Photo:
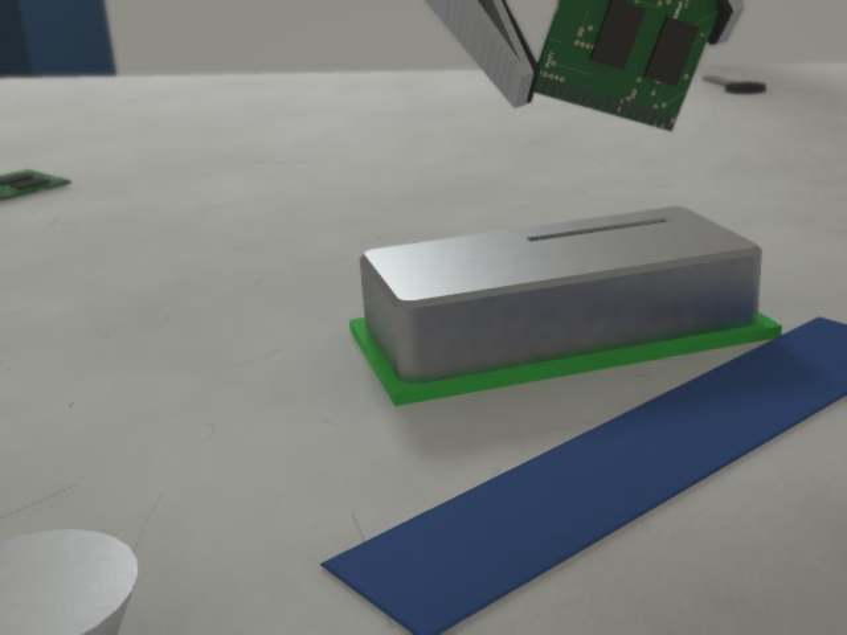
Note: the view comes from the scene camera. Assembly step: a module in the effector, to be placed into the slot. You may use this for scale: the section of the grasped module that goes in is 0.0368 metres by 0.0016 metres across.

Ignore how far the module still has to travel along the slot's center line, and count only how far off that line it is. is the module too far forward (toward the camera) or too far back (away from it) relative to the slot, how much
too far forward, 19.8 mm

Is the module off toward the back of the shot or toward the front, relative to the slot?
Toward the front

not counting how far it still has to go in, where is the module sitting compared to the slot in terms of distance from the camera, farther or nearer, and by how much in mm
nearer, 19.8 mm

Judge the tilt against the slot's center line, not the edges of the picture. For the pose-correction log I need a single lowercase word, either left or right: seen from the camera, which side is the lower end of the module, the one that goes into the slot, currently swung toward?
left

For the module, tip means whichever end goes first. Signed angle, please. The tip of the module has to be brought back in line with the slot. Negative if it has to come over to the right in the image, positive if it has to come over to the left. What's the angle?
-20°

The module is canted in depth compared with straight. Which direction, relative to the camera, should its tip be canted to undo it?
Away from the camera

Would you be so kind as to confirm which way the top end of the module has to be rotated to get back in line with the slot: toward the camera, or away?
Toward
